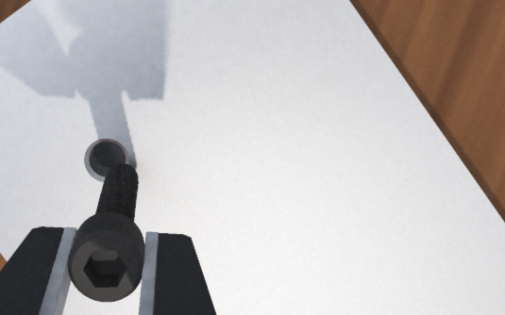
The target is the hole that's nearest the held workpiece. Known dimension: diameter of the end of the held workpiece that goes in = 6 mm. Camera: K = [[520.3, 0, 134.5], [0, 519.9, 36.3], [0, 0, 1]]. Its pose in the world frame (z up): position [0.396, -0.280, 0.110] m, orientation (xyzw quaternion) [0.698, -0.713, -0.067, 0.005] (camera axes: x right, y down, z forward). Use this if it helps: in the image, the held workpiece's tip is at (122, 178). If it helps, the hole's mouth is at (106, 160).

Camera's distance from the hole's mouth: 9.7 cm
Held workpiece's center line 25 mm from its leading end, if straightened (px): (100, 250)
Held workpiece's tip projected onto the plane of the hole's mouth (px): (123, 173)
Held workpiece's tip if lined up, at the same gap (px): (104, 165)
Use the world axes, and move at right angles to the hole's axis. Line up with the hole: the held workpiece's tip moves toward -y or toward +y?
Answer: +y
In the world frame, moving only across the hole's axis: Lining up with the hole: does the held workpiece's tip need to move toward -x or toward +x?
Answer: +x
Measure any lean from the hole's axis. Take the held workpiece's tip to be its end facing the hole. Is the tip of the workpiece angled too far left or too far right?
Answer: Too far left
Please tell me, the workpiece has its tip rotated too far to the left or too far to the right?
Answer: Too far to the left.
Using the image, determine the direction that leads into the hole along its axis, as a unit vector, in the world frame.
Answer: [0.00, 0.00, -1.00]
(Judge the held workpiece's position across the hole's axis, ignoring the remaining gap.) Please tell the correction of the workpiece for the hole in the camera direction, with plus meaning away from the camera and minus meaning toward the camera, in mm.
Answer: -1.1 mm
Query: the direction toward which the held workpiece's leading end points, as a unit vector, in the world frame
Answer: [0.00, 0.04, -1.00]
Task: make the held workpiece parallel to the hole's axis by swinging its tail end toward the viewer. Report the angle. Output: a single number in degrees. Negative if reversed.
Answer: -1
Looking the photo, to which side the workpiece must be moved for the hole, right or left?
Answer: Left
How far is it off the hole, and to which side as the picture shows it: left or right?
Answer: 3.7 mm to the right
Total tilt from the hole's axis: 2 deg
